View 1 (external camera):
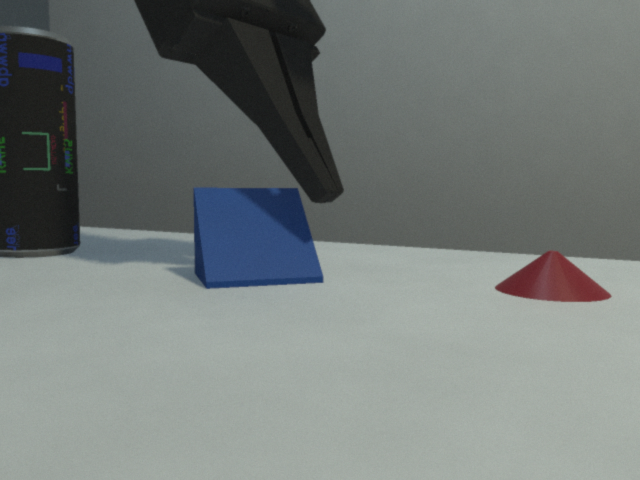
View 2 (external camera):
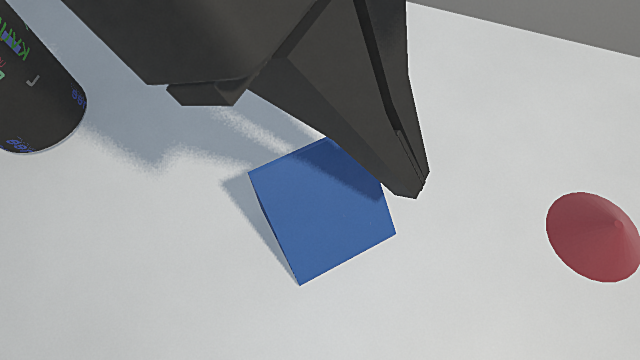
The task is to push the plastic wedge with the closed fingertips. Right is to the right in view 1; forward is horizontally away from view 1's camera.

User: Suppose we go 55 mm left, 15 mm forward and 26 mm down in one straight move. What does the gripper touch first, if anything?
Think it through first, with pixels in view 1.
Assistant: Path of the gripper's tip: (329, 198) to (218, 247)
Height above the table: 39 mm to 13 mm
After 21 mm, a finger hits the plastic wedge at (292, 217).
Answer: The plastic wedge
